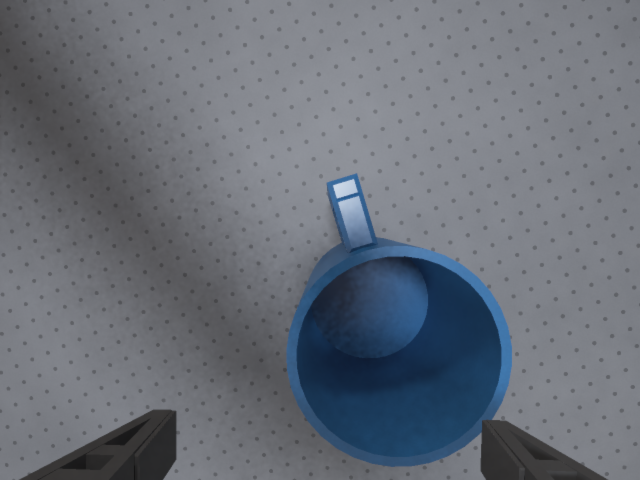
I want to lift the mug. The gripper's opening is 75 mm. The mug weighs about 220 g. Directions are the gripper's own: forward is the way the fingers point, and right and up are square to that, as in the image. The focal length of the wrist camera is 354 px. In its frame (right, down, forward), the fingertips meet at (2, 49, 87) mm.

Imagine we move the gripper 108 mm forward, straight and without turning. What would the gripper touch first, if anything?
The mug
